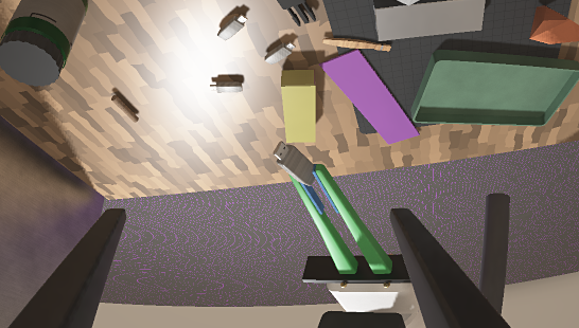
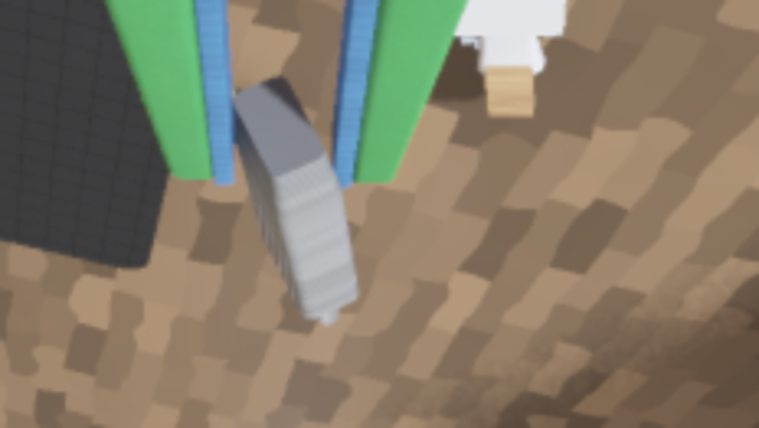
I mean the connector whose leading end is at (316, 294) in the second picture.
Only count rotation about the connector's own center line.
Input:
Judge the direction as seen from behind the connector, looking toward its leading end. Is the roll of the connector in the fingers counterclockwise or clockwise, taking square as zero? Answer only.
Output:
counterclockwise
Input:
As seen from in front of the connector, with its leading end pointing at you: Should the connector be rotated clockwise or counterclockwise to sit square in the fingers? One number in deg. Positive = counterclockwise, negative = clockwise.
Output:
25
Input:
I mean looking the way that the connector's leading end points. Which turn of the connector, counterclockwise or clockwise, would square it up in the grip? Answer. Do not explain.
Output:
clockwise
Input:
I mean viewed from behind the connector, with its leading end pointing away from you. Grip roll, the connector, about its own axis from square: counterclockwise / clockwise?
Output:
counterclockwise
